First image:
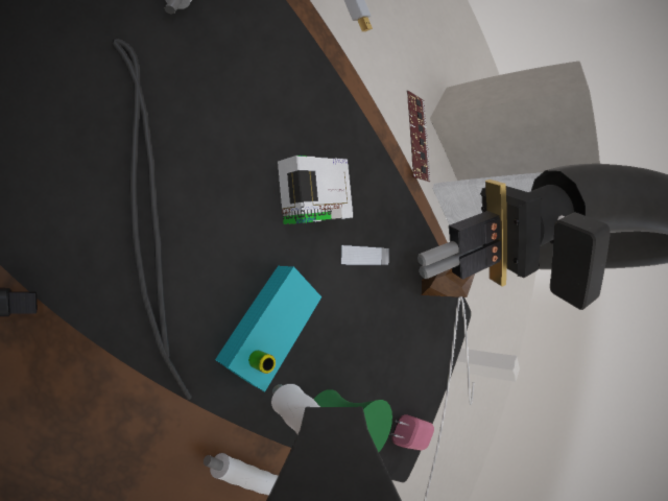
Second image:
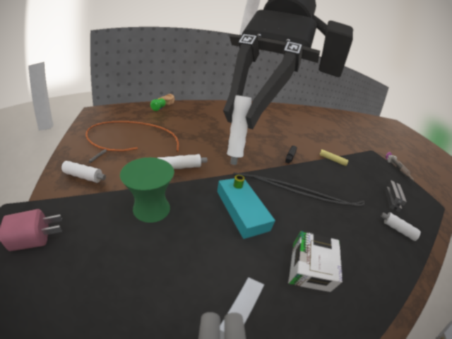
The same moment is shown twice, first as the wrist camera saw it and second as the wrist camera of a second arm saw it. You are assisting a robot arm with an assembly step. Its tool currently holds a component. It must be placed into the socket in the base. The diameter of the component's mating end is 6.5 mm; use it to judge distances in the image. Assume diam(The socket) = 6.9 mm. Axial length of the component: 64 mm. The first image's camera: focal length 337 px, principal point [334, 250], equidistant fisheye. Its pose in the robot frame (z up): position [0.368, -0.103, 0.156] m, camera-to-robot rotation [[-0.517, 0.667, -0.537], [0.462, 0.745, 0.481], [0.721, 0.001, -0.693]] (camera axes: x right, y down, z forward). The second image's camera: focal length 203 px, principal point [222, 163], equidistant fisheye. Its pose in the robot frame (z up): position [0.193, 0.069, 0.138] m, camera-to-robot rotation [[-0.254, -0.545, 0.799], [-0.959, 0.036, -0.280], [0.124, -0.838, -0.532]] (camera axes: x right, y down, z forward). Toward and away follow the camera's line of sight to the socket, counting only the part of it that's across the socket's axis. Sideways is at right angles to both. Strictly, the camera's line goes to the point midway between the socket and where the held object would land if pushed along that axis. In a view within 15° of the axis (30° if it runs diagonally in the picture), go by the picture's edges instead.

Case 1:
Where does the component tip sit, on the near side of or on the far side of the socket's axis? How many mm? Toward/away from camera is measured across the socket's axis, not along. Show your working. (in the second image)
The second image: leading end at [233, 163], socket at [239, 177]
The first image: leading end at [278, 390], socket at [268, 364]
Let g be the gap along the axis, d the offset away from the second image's camera, and s the offset to the right in the second image
s ≈ -8.5 mm
In the second image it looks 11.9 mm out along the axis: 0.82 g + 0.58 d + 0.02 s = 11.9
In the first image it looks 9.2 mm out along the axis: 0.63 g - 0.51 d - 0.59 s = 9.2
Solving: g = 11.0 mm, d = 5.3 mm
Answer: far side, 5.3 mm

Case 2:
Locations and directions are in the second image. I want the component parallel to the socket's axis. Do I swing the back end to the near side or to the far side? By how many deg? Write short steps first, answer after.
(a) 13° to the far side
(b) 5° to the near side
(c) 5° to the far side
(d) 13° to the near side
If it were straight, the component would be seen about 58° from end-on
It's seen about 71° from end-on
Its back end leans 71 - 58 = 13° to the far side, so its leading end points to the near side
Answer: d

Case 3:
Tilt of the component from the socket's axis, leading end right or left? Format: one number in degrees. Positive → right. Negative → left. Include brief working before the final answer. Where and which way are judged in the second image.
Leading end at [233, 163]
50 mm back along its center line: [241, 111]
If it were straight, that would be at [242, 114]
The difference has a component of 1.7 px left
At about 1.14 px/mm, that's 1.7 / 1.14 = 1.5 mm
Its back end leans asin(1.5 / 50) = 2° that way, so its leading end points right
Answer: 2
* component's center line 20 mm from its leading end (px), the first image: [298, 410]
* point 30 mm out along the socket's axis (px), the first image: [309, 381]
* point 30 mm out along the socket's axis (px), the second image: [245, 150]
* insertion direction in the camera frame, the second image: [-0.12, 0.84, 0.53]
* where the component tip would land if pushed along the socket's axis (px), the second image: [231, 172]
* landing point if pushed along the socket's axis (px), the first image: [264, 383]

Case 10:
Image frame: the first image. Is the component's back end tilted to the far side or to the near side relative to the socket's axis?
near side

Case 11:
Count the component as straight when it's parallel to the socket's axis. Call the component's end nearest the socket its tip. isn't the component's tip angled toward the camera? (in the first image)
no

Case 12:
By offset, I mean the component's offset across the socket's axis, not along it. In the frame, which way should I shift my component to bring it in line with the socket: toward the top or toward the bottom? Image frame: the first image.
top

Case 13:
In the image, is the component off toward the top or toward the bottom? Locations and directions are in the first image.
Bottom
